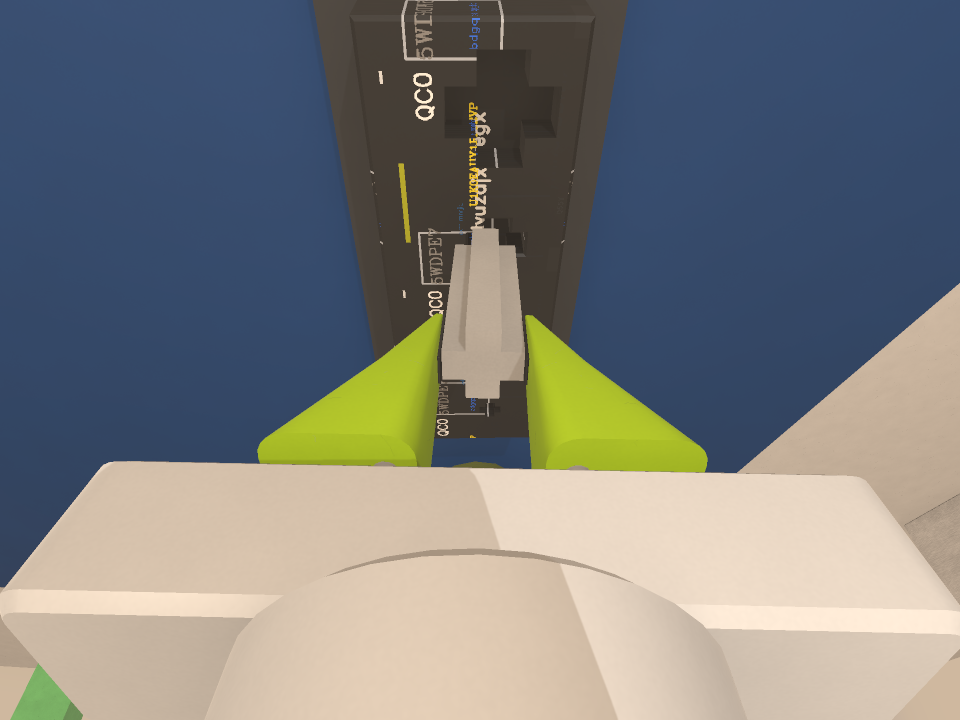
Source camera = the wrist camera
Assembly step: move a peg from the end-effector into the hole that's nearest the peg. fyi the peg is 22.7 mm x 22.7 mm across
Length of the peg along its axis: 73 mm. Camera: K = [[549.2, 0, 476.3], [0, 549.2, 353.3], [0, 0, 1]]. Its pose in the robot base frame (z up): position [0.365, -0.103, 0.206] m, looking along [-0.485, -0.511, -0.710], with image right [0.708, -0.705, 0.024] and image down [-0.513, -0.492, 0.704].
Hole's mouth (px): (496, 244)
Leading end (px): (484, 256)
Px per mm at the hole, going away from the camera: 2.1
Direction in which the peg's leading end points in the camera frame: [0.02, -0.56, 0.83]
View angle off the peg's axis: 24°
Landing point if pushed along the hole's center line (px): (483, 233)

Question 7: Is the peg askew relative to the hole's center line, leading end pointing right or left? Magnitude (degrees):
2° right

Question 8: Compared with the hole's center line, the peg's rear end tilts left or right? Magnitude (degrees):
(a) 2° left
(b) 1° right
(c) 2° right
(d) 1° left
a

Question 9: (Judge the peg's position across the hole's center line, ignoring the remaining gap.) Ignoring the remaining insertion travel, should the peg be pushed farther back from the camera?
Yes.

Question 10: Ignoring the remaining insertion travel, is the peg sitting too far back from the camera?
No.

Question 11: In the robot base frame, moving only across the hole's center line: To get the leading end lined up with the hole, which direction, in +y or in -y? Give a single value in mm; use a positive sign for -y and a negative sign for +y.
7.6

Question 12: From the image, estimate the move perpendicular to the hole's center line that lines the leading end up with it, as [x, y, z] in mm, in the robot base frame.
[0.0, -7.6, 0.0]

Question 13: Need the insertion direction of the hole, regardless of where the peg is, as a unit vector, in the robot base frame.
[0.00, 0.00, -1.00]

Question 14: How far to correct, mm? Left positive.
-4.9 mm

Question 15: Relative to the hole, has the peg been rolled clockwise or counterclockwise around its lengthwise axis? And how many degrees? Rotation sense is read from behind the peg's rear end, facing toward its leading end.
0°

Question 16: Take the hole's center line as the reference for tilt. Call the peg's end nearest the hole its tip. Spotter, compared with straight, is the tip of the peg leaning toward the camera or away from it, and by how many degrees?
Away from the camera, 11°

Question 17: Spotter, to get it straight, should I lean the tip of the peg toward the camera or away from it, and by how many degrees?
Toward the camera, 11°
